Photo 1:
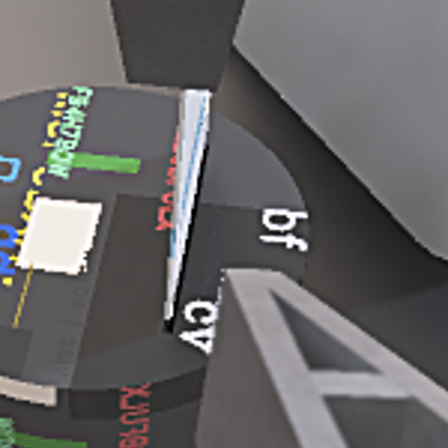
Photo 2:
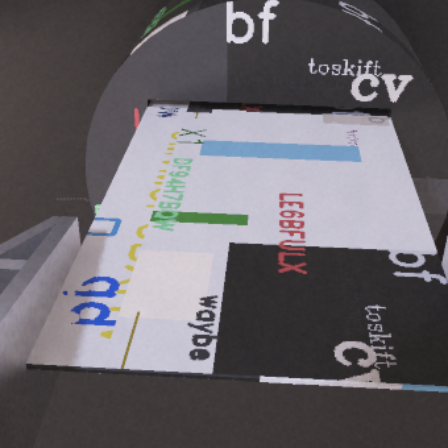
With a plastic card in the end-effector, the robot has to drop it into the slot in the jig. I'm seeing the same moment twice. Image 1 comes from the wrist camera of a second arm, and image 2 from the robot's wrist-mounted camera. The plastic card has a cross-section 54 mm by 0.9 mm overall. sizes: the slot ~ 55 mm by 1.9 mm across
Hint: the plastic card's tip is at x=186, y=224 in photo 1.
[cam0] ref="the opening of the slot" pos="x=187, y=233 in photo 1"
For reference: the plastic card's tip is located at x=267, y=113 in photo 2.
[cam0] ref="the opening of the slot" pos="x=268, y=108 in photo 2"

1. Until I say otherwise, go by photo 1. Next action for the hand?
It's lined up and straight, so push it straight in.
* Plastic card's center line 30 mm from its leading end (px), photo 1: x=195, y=109
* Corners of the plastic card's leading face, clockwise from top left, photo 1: x=201, y=140, x=205, y=140, x=170, y=317, x=166, y=316
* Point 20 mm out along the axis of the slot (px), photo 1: x=192, y=159
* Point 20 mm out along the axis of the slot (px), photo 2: x=266, y=143
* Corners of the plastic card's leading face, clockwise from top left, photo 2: x=153, y=106, x=383, y=115, x=383, y=119, x=153, y=110
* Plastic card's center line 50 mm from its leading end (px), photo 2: x=261, y=225
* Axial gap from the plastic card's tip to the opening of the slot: 2.5 mm
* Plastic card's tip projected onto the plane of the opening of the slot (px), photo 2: x=268, y=109
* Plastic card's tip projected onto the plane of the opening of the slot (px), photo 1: x=186, y=232
